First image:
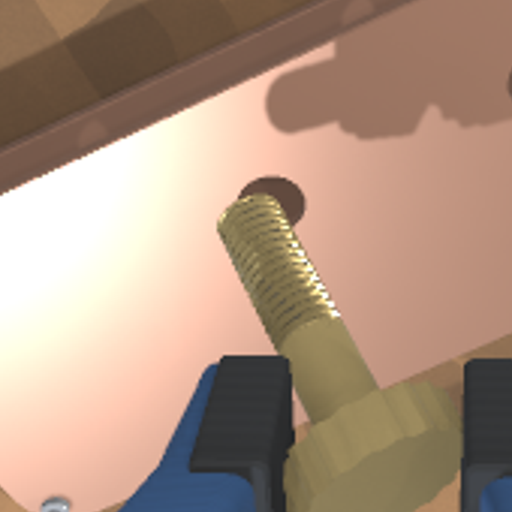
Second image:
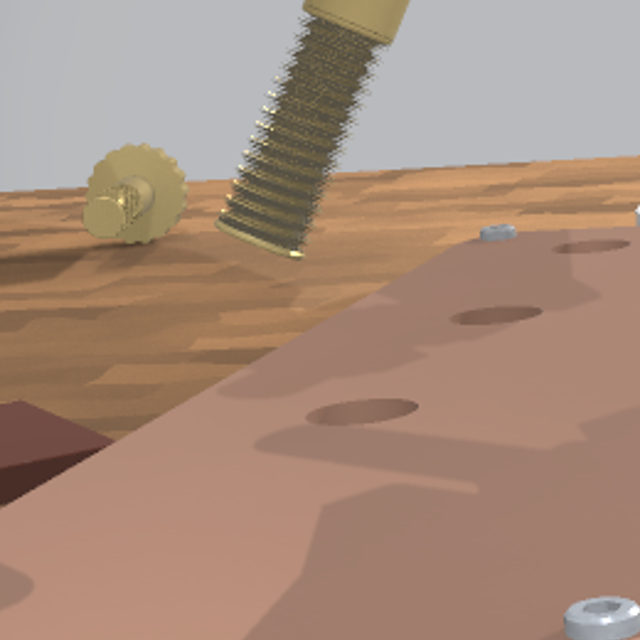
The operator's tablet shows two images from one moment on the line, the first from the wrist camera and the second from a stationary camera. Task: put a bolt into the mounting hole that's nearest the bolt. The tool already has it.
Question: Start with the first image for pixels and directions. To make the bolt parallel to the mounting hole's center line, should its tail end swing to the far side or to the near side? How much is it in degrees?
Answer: Near side, 16°

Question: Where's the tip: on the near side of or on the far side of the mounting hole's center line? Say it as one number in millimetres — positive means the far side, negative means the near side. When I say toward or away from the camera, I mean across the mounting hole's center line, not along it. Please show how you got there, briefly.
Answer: The first image: tip at [247, 216], mounting hole at [271, 205]
The second image: tip at [258, 243], mounting hole at [361, 411]
Let g be the gap along the axis, d the offset away from the first image's camera, and s the offset to the right in the first image
s ≈ -3.6 mm
In the first image it looks 1.7 mm out along the axis: 0.55 g + 0.84 d + 0.02 s = 1.7
In the second image it looks 17.7 mm out along the axis: 0.98 g - 0.16 d + 0.14 s = 17.7
Solving: g = 17.1 mm, d = -9.1 mm
So: -9.1

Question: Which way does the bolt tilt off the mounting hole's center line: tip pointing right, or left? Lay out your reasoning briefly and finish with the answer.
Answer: Tip at [247, 216]
30 mm back along its center line: [332, 379]
If it were straight, that would be at [240, 352]
The difference has a component of 93.6 px right
At about 7.97 px/mm, that's 93.6 / 7.97 = 11.7 mm
Its tail end leans asin(11.7 / 30) = 23° that way, so its tip points left
So: Left

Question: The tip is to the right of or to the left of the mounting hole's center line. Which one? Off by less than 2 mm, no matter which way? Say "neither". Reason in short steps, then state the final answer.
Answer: Tip at [247, 216], mounting hole at [271, 205]
Gap along the axis ≈ 17.1 mm
Pushed straight in, it lands at [250, 156]
Its miss has a component of 22.5 px left
Scale that way ≈ 6.24 px/mm
Offset = 22.5 / 6.24 = 3.6 mm
So: Left
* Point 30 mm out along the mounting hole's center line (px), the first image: [269, 321]
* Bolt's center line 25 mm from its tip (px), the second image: [353, 10]
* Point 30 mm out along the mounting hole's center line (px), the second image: [332, 110]
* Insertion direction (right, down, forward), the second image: [0.08, 0.99, 0.14]
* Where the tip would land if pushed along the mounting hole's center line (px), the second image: [275, 410]

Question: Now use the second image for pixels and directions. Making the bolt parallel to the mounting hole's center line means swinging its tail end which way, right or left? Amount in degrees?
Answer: Left, 28°

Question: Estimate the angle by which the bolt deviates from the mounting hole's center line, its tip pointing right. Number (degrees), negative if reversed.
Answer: -28

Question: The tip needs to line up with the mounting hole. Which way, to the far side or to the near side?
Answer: Near side

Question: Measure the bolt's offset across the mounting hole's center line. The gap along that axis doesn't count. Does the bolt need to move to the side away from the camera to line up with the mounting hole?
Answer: No
